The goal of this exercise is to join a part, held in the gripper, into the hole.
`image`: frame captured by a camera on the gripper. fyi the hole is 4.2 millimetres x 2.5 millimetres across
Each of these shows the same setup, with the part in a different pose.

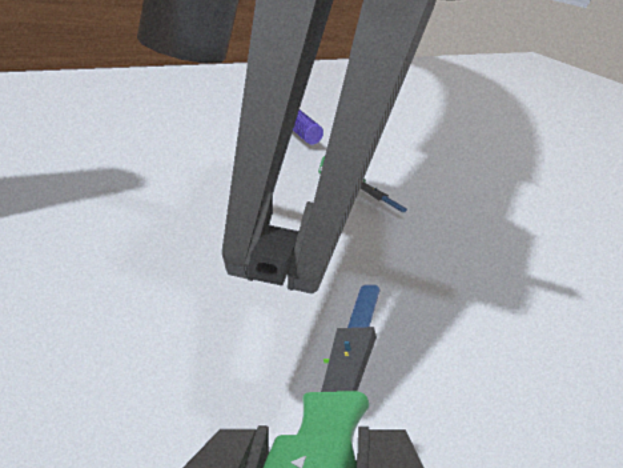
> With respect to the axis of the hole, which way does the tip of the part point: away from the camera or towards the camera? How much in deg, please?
towards, 18°

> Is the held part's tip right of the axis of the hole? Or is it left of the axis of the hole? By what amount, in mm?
right, 20 mm

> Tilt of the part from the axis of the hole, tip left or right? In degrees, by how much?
right, 5°

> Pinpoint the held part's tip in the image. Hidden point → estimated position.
[370, 289]

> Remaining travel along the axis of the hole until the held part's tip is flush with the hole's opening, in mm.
1 mm

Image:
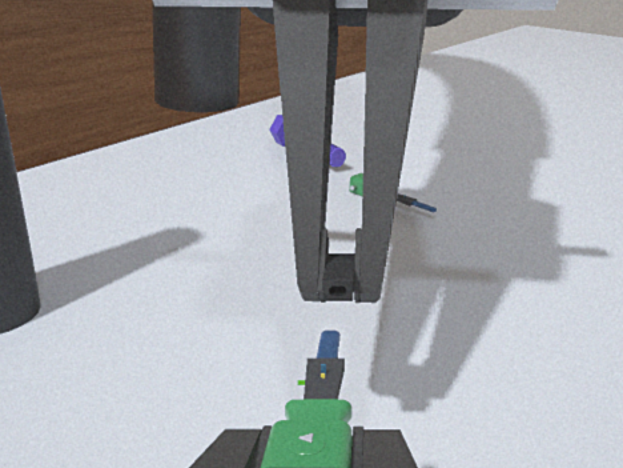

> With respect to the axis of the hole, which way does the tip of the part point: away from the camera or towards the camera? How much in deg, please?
0°

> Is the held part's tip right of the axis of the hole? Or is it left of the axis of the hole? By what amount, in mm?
0 mm

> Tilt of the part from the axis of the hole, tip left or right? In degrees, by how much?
0°

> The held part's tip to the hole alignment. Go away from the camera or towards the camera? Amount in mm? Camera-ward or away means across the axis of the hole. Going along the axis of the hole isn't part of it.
0 mm

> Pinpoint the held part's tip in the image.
[330, 335]

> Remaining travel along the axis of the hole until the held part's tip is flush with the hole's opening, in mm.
26 mm

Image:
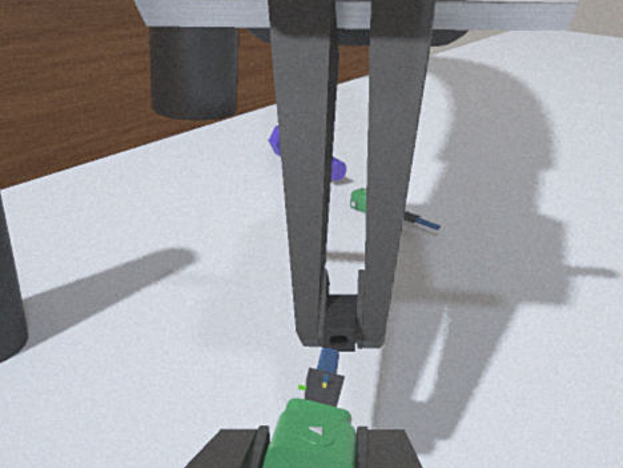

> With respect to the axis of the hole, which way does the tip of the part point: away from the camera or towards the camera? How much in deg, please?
away, 6°

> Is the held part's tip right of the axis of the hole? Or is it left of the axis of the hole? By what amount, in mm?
left, 1 mm

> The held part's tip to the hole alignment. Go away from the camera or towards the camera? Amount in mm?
away, 3 mm

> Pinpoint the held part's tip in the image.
[330, 353]

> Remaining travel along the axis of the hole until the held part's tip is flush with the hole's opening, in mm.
14 mm

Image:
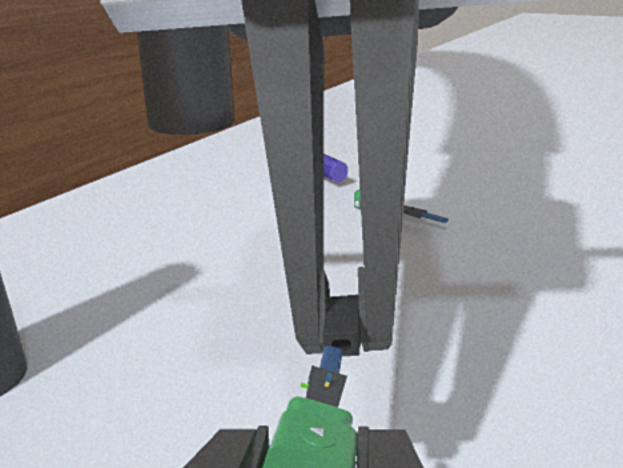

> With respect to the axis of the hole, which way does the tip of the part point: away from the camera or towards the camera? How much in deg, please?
away, 5°

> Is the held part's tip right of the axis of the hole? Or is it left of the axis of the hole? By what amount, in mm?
left, 1 mm

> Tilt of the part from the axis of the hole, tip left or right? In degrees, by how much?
right, 1°

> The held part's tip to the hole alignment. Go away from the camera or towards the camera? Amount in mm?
0 mm

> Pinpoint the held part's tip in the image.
[333, 352]

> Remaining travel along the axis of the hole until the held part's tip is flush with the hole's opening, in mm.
4 mm
